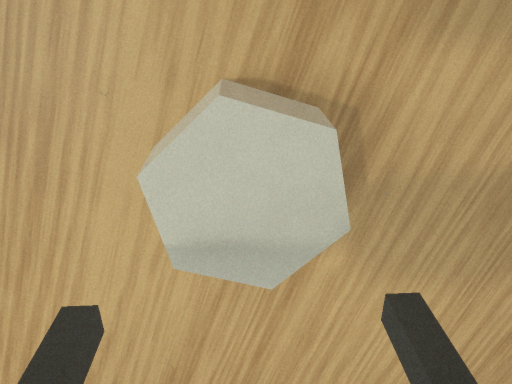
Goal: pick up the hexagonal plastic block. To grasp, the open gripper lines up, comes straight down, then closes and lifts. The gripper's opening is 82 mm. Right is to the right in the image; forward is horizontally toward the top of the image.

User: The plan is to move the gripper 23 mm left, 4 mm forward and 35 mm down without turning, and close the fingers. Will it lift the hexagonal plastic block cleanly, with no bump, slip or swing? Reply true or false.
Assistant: false
